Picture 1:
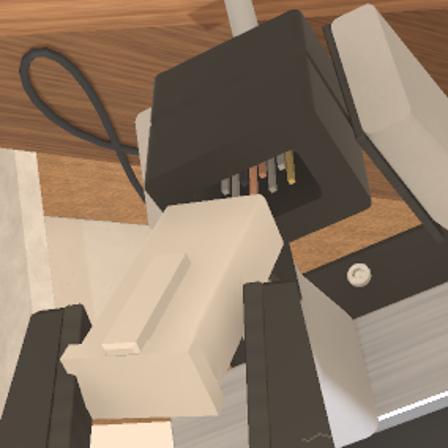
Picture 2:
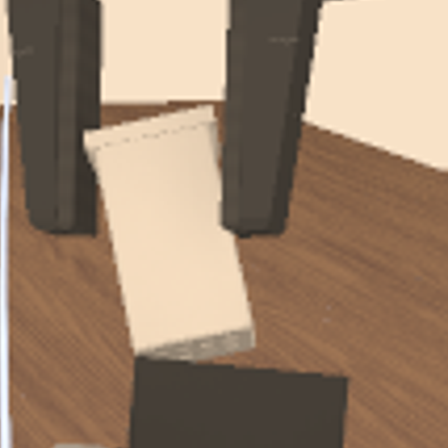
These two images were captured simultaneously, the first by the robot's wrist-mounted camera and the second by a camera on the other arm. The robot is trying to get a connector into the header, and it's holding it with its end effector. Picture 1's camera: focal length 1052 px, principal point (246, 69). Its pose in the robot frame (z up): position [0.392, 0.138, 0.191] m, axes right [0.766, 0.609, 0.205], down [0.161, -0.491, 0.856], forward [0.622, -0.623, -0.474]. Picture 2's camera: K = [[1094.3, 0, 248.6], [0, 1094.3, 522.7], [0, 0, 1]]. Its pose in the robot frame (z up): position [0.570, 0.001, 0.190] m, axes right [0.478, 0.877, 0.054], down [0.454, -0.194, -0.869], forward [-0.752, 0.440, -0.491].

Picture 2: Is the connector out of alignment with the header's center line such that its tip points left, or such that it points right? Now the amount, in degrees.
16° right
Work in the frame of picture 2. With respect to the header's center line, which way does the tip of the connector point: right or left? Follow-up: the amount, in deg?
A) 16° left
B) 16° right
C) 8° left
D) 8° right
B
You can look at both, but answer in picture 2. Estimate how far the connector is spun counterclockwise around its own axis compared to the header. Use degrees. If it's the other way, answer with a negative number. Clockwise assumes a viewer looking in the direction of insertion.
-7
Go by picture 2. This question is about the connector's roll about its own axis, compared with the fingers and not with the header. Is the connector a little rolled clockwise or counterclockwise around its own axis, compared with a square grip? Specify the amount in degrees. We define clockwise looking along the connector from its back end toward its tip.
12° counterclockwise
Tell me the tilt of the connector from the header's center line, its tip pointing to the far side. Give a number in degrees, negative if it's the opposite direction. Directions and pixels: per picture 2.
-11
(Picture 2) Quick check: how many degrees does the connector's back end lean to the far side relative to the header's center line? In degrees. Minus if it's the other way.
11
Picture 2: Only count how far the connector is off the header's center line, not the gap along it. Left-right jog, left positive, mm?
-4.7 mm
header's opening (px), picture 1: (258, 195)
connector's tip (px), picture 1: (224, 224)
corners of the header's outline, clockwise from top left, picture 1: (191, 194), (294, 148), (326, 195), (225, 239)
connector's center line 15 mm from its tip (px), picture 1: (178, 311)
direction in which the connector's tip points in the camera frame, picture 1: [0.31, -0.49, 0.82]
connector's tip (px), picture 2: (196, 350)
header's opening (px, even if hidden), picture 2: (237, 377)
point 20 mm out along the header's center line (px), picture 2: (252, 195)
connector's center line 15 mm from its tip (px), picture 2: (170, 224)
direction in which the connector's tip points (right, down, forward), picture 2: [0.21, 0.96, -0.17]
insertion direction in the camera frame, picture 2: [-0.08, 1.00, -0.01]
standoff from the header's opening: 2.4 mm
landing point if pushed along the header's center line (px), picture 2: (195, 372)
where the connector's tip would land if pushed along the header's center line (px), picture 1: (224, 211)
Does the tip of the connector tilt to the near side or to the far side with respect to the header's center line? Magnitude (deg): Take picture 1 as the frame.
3° to the far side
